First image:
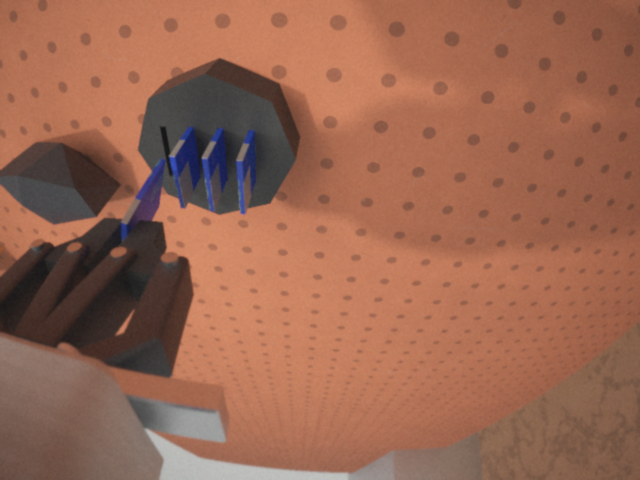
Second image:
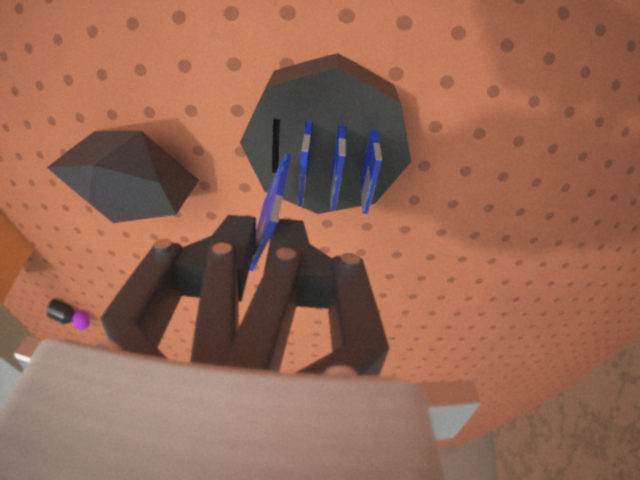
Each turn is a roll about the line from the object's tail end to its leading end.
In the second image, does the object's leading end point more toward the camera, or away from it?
away
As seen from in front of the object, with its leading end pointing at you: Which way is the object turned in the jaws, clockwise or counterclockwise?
counterclockwise
